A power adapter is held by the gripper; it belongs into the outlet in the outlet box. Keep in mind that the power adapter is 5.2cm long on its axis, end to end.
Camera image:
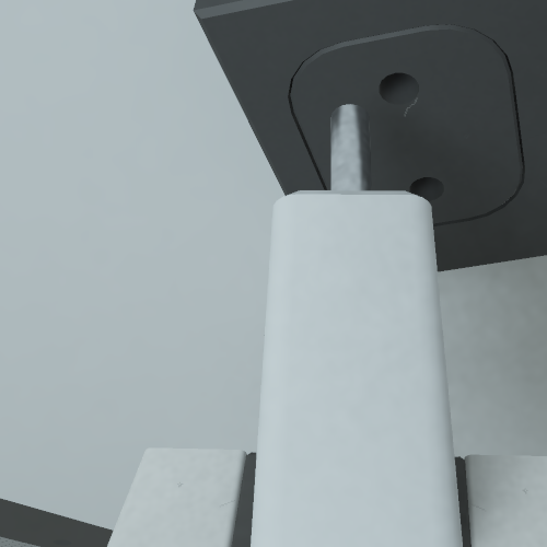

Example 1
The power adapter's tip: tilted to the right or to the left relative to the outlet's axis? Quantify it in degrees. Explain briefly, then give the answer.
Tip at (349, 168)
30 mm back along its center line: (351, 393)
If it were straight, that would be at (344, 383)
The difference has a component of 6.4 px to the right
At about 9.99 px/mm, that's 6.4 / 9.99 = 0.6 mm
Its back end leans asin(0.6 / 30) = 1° that way, so its tip points to the left
Answer: Left, 1 deg
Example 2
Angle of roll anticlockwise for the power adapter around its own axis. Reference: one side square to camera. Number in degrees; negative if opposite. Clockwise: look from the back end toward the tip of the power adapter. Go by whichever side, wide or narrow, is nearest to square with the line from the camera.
-1
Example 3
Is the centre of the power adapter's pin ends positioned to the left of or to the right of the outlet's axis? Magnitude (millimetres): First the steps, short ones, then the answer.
Tip at (349, 168), outlet at (413, 142)
Gap along the axis ≈ 7.8 mm
Pushed straight in, it lands at (350, 126)
Its miss has a component of 63.3 px to the left
Scale that way ≈ 7.47 px/mm
Offset = 63.3 / 7.47 = 8.5 mm
Answer: Left, 8.5 mm
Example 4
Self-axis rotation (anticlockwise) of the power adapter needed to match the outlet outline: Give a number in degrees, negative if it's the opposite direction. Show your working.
Across its tip, its midline runs from (332, 168) to (365, 168)
Matched to the outlet, that would run from (333, 171) to (365, 165)
So it's rolled about 16° clockwise
Answer: +16
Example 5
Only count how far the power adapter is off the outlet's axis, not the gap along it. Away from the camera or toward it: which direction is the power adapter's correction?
Away from the camera.
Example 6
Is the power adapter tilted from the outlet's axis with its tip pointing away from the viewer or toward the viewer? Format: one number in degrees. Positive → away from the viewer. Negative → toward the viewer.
-4
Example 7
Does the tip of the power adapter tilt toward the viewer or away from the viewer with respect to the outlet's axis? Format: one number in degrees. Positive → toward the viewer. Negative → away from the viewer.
+4
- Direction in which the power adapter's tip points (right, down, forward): [-0.06, -0.81, 0.59]
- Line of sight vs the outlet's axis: 43 deg
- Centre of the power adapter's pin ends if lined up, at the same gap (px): (416, 184)
